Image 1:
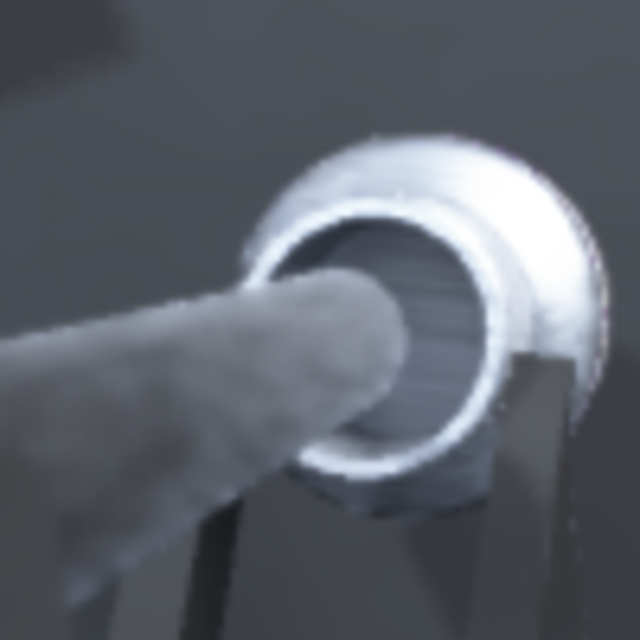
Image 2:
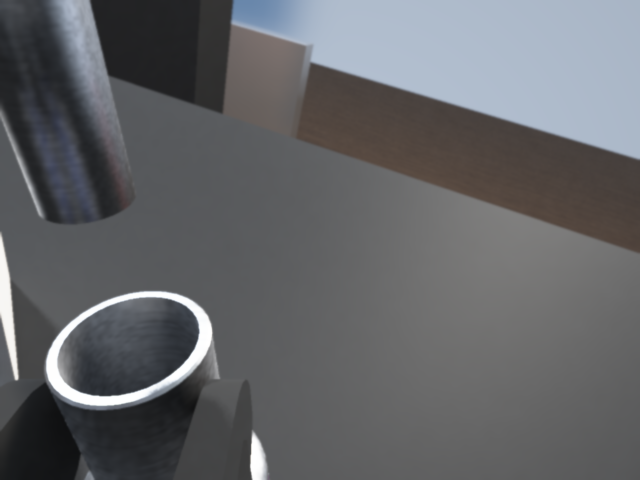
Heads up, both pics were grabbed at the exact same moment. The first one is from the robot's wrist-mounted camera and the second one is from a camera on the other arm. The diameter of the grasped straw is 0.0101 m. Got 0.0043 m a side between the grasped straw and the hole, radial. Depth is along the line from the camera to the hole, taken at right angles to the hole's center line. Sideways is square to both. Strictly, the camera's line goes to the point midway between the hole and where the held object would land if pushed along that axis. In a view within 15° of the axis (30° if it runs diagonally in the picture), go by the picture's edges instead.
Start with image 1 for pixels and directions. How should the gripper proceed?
It's lined up and straight, so slide it straight in.
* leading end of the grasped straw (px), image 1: [334, 342]
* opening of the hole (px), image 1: [368, 336]
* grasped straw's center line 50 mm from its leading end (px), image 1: [222, 391]
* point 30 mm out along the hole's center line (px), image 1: [319, 349]
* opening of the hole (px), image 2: [131, 340]
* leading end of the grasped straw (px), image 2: [88, 200]
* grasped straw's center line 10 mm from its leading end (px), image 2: [61, 112]
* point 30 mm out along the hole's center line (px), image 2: [66, 131]
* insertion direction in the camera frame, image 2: [-0.01, 0.83, 0.55]
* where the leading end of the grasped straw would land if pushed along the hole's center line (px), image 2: [131, 339]
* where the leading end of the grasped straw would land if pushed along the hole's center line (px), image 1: [368, 333]

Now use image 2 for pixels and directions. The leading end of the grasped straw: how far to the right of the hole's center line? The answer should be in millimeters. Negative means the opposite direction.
0.1
